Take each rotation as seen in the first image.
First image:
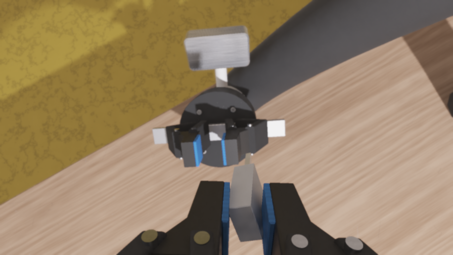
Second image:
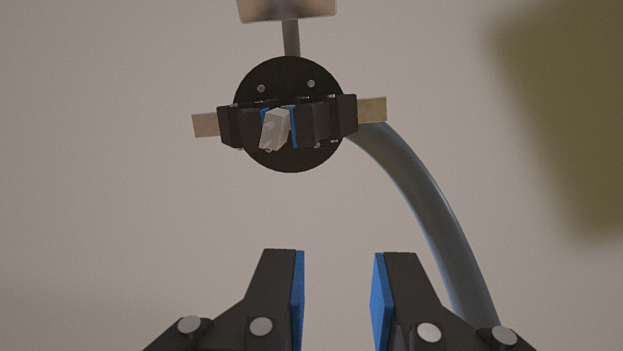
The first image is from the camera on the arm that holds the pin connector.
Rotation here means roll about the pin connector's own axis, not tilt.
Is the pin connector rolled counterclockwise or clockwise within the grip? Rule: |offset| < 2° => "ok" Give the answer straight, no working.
counterclockwise
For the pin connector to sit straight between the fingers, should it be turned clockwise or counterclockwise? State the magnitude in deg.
clockwise, 19°
